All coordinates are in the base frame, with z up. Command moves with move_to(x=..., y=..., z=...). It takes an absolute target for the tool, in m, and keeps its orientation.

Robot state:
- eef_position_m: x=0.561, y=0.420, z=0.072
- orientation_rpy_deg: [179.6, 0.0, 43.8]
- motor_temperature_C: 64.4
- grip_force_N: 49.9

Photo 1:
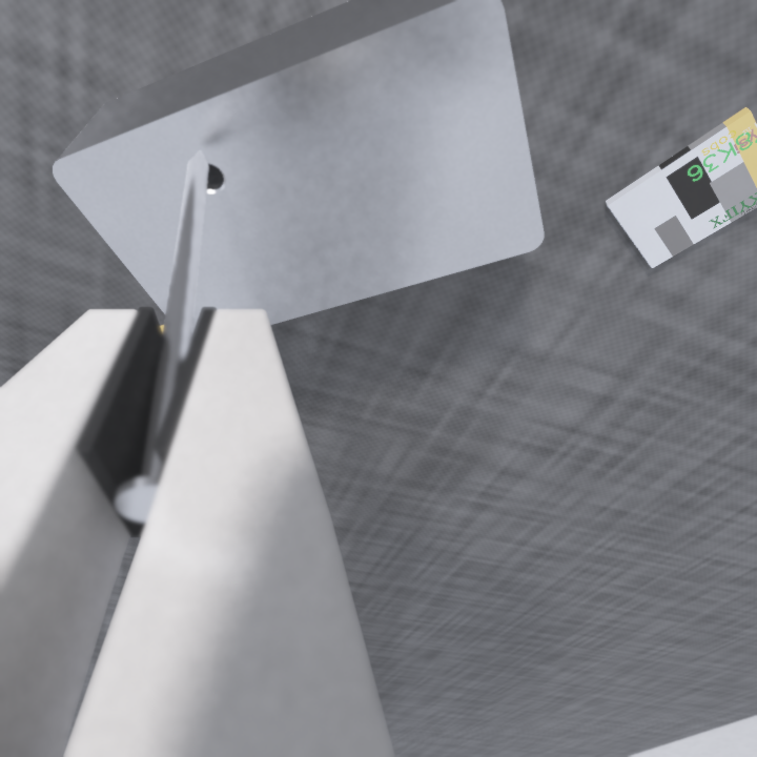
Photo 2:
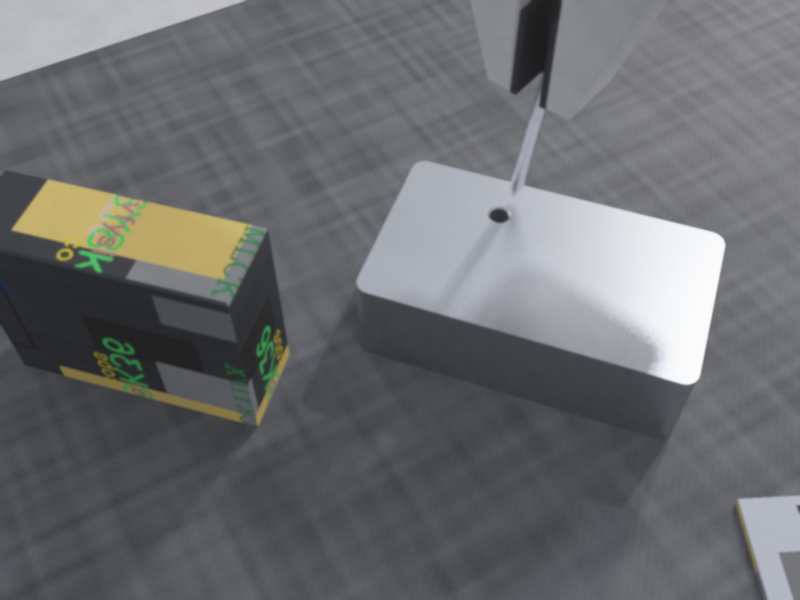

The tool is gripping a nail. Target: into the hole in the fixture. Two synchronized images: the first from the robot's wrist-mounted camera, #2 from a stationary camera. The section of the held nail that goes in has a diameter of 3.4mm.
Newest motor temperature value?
64.4 C
